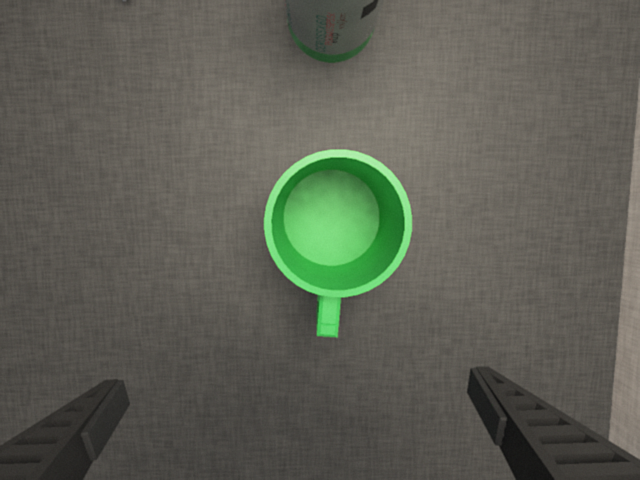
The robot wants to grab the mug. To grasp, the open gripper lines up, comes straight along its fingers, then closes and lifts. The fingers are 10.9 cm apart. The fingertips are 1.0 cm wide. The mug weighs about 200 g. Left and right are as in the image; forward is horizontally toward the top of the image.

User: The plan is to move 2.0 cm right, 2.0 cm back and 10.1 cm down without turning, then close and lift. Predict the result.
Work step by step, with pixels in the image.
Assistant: Open fingertips: (249, 334) and (429, 328)
Their height above the table: 6.0 cm
Way in: clear.
The fingers overlap it by 0.8 cm from their tips.
Width at the pads: 1.1 cm
Once gripped, the pads press on it head-on.
Weight: about 200 g
Center of mass: (332, 229)
The pads can hold that.
Answer: It's held firmly, and lifts cleanly.

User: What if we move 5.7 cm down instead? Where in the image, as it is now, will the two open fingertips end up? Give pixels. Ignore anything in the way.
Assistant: (189, 329) and (418, 321)

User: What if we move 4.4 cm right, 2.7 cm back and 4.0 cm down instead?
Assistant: (280, 402) and (526, 393)

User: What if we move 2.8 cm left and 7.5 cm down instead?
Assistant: (148, 317) and (356, 310)

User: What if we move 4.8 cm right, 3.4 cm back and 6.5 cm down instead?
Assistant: (292, 387) and (505, 380)

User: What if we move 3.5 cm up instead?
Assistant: (47, 472) and (532, 454)

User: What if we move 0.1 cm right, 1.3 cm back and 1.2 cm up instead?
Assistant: (112, 456) and (486, 442)

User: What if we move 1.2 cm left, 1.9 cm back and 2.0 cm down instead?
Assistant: (126, 411) and (412, 401)
